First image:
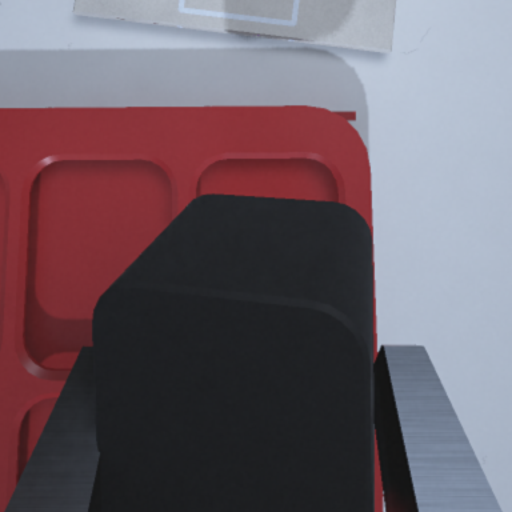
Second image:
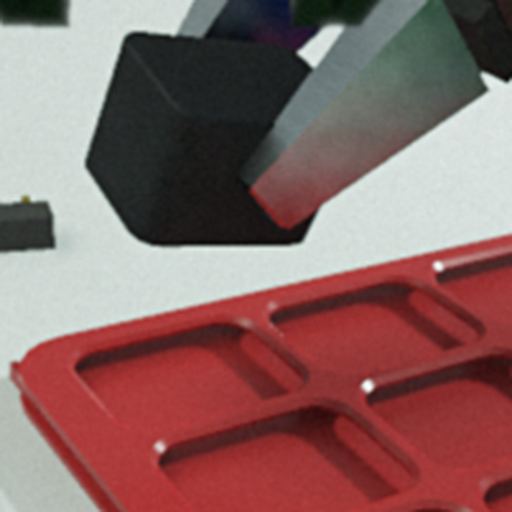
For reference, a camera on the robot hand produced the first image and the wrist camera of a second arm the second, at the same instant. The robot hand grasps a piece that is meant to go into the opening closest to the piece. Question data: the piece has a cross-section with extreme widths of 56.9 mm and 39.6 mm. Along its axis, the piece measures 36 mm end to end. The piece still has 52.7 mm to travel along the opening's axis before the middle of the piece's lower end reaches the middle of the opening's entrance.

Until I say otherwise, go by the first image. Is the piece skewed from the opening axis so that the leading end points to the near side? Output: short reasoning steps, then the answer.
Leading end at (275, 331)
30 mm back along its center line: (236, 454)
If it were straight, that would be at (283, 420)
The difference has a component of 35.3 px to the far side
At about 7.34 px/mm, that's 35.3 / 7.34 = 4.8 mm
Its back end leans asin(4.8 / 30) = 9° that way, so its leading end points to the near side
Answer: yes

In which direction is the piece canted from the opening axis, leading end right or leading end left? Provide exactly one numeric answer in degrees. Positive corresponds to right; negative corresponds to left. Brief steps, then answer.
Leading end at (275, 331)
30 mm back along its center line: (236, 454)
If it were straight, that would be at (283, 420)
The difference has a component of 50.5 px left
At about 6.72 px/mm, that's 50.5 / 6.72 = 7.5 mm
Its back end leans asin(7.5 / 30) = 14° that way, so its leading end points right
Answer: 14

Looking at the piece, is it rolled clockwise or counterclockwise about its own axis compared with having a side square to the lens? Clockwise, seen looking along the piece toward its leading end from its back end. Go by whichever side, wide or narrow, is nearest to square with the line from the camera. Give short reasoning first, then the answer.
Across its leading end, its midline runs from (187, 320) to (370, 343)
Square to the camera, that would run from (190, 294) to (365, 371)
So it's rolled about 18° counterclockwise
Answer: counterclockwise

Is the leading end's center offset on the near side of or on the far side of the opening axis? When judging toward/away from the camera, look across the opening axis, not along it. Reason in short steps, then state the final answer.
The first image: leading end at (275, 331), opening at (267, 262)
The second image: leading end at (196, 202), opening at (188, 368)
Let g be the gap along the axis, d the offset away from the first image's camera, and s the offset to the right in the first image
s ≈ 0.2 mm
In the first image it looks 13.1 mm out along the axis: 0.28 g + 0.96 d = 13.1
In the second image it looks 44.3 mm out along the axis: 0.85 g + 0.32 d + 0.42 s = 44.3
Solving: g = 52.7 mm, d = -1.7 mm
Answer: near side
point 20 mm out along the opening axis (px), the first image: (270, 285)
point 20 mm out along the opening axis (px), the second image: (193, 308)
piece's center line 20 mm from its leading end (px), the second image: (222, 137)
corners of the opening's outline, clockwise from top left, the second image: (62, 354), (237, 312), (316, 382), (131, 433)
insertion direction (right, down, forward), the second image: [-0.06, 0.77, 0.63]
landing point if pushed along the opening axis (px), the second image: (183, 369)
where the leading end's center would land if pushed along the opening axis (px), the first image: (267, 256)

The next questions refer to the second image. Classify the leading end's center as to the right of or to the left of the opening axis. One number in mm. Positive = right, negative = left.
-1.4

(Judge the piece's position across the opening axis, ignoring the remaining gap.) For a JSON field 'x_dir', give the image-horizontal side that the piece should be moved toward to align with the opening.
right

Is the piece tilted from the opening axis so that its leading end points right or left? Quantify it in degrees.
16° left
